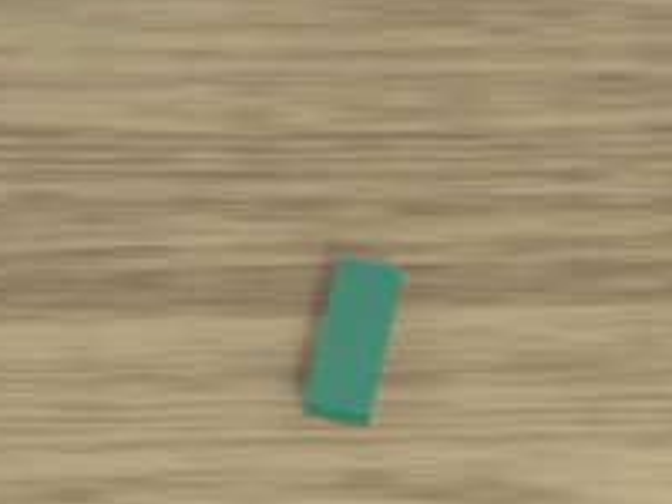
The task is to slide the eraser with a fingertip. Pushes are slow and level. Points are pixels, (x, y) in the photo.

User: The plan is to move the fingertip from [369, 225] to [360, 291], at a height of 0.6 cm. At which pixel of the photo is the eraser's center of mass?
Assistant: [353, 341]

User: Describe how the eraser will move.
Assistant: It slides along with almost no turn.
